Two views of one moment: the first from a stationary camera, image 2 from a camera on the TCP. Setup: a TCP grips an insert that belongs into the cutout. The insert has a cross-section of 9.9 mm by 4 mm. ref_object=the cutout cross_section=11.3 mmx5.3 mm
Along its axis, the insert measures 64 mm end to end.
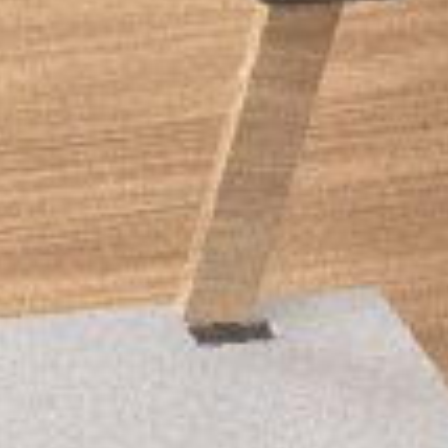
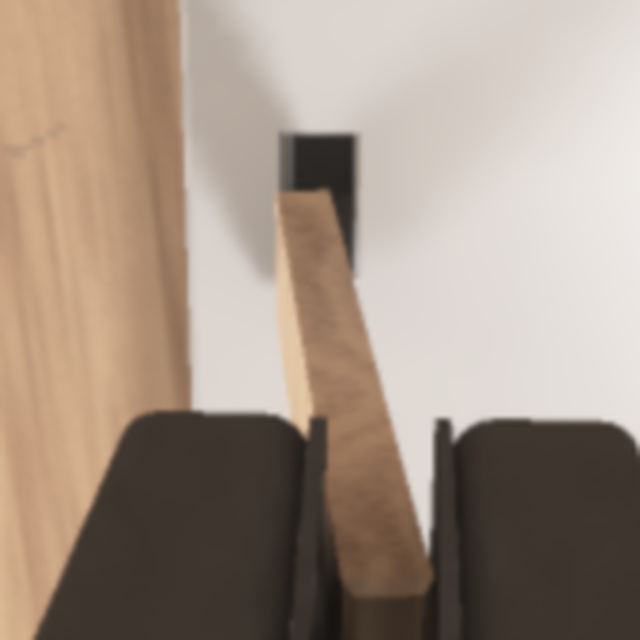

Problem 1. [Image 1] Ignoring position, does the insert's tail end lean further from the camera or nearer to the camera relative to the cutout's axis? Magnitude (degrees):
Nearer, 3°
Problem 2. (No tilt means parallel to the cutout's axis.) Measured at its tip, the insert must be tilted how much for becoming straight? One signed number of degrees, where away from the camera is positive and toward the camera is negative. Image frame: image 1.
-3°
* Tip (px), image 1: (211, 317)
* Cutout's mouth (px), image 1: (234, 332)
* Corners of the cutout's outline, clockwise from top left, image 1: (189, 326), (268, 320), (280, 337), (200, 344)
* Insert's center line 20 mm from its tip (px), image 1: (247, 191)
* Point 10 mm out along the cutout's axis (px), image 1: (239, 266)
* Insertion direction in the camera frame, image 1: [-0.02, 0.87, 0.49]
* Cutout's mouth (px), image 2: (319, 205)
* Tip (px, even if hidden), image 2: (302, 253)
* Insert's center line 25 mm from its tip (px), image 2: (325, 369)
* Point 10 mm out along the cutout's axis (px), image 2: (313, 264)
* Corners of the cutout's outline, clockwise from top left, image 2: (283, 135), (355, 136), (353, 273), (284, 272)
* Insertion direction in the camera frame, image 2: [0.01, -0.48, 0.88]
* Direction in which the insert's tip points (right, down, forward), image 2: [-0.09, -0.33, 0.94]
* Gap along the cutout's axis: 1.9 mm
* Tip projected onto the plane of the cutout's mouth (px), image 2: (303, 242)
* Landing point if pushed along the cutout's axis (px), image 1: (210, 330)
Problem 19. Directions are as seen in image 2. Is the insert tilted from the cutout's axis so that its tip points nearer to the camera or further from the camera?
Further
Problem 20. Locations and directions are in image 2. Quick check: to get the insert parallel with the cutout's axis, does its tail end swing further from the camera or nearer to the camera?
Further
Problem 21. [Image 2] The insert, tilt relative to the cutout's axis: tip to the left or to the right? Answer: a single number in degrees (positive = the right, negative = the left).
-5
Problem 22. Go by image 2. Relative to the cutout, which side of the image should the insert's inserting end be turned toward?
Right
